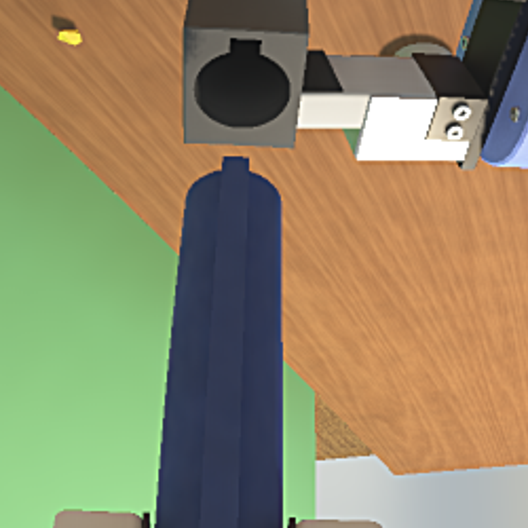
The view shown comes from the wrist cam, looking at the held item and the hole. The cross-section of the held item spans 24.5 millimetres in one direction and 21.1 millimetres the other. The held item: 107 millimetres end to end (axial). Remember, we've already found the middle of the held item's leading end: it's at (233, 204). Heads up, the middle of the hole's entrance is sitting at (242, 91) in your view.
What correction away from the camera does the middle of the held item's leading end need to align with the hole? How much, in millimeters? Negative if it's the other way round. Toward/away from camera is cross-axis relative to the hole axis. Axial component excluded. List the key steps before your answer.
Tip at (233, 204), hole at (242, 91)
Gap along the axis ≈ 28.9 mm
Pushed straight in, it lands at (237, 127)
Its miss has a component of 36.2 px away from the camera
Scale that way ≈ 3.28 px/mm
Offset = 36.2 / 3.28 = 11.0 mm
=> -11.0
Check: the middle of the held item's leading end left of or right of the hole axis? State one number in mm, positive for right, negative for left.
-0.5
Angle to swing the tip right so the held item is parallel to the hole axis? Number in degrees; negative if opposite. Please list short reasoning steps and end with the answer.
Tip at (233, 204)
50 mm back along its center line: (223, 395)
If it were straight, that would be at (223, 395)
The difference has a component of 0.0 px left
At about 5.57 px/mm, that's 0.0 / 5.57 = 0.0 mm
Its tail end leans asin(0.0 / 50) = 0° that way
=> 0
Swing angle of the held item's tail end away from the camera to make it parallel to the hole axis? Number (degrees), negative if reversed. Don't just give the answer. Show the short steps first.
If it were straight, the held item would be seen about 43° from end-on
It's seen about 43° from end-on
Its tail end leans 43 - 43 = 0°
=> 0
